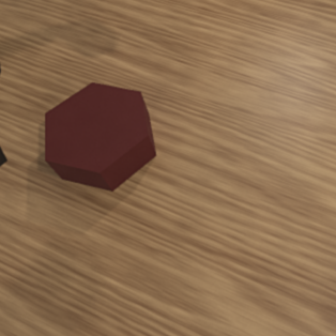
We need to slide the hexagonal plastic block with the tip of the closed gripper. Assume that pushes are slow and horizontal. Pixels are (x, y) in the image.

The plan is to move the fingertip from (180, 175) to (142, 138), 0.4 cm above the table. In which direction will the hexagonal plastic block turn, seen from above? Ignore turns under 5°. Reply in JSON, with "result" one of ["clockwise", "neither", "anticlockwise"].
{"result": "anticlockwise"}
